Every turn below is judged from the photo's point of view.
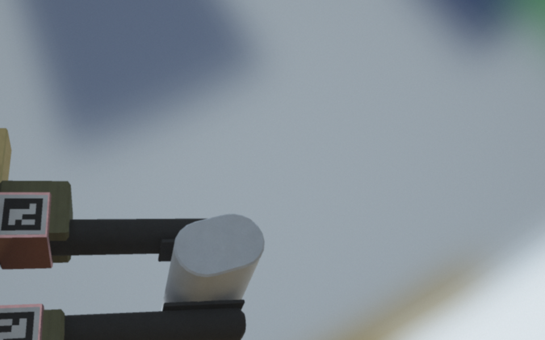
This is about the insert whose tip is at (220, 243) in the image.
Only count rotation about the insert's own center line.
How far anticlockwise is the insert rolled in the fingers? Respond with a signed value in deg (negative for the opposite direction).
14.9
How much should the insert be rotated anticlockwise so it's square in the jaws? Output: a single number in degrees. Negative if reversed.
-14.9
